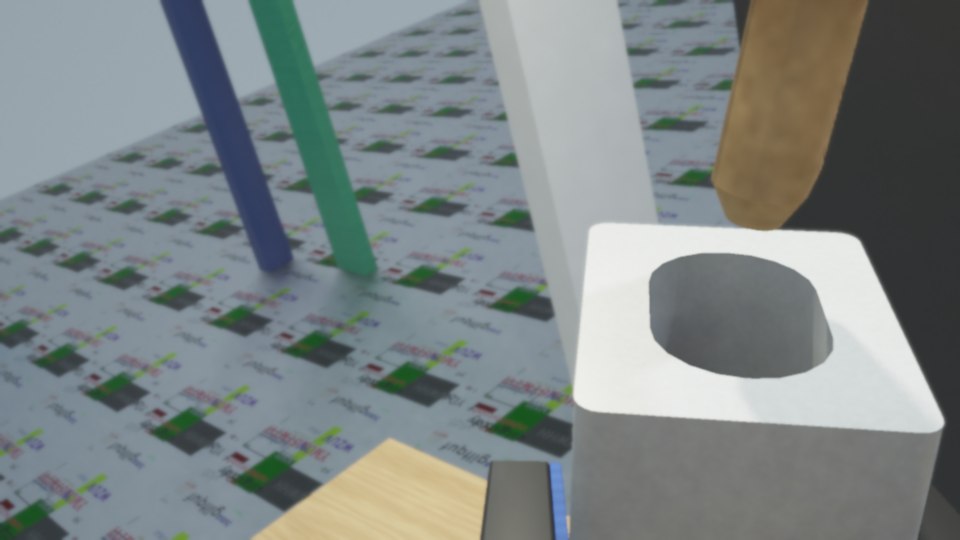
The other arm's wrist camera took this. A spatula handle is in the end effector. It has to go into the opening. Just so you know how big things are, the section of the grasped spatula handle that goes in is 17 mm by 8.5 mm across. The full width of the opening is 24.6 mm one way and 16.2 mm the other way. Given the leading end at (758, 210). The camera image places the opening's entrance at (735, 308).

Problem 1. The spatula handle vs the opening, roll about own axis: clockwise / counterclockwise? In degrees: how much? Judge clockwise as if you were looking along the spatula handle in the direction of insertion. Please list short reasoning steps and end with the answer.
Across its leading end, its midline runs from (731, 203) to (785, 217)
Matched to the opening, that would run from (731, 206) to (785, 214)
So it's rolled about 18° clockwise
So: 18 degrees clockwise

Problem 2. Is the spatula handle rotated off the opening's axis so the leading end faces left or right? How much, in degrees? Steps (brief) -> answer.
Leading end at (758, 210)
10 mm back along its center line: (783, 109)
If it were straight, that would be at (770, 108)
The difference has a component of 13.4 px right
At about 11.52 px/mm, that's 13.4 / 11.52 = 1.2 mm
Its rear end leans asin(1.2 / 10) = 7° that way, so its leading end points left
So: 7 degrees left

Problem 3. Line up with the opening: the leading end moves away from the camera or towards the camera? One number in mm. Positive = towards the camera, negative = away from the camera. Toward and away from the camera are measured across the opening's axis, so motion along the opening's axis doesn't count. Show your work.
Leading end at (758, 210), opening at (735, 308)
Gap along the axis ≈ 8.2 mm
Pushed straight in, it lands at (749, 287)
Its miss has a component of 22.6 px away from the camera
Scale that way ≈ 4.76 px/mm
Offset = 22.6 / 4.76 = 4.7 mm
So: +4.7

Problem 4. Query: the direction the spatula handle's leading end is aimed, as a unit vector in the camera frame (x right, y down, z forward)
[-0.10, 0.88, 0.46]
